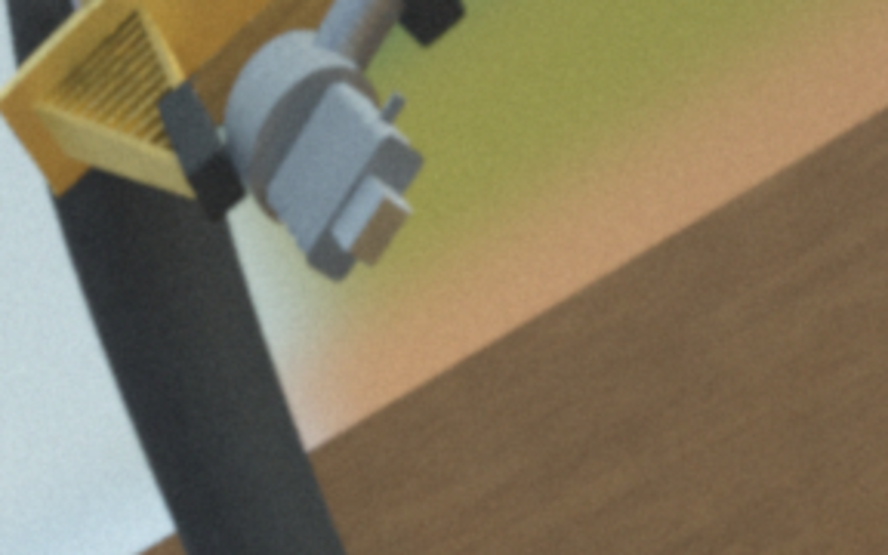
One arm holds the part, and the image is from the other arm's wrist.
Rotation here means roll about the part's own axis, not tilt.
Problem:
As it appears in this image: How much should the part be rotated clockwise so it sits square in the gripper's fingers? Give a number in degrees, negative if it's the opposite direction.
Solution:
22
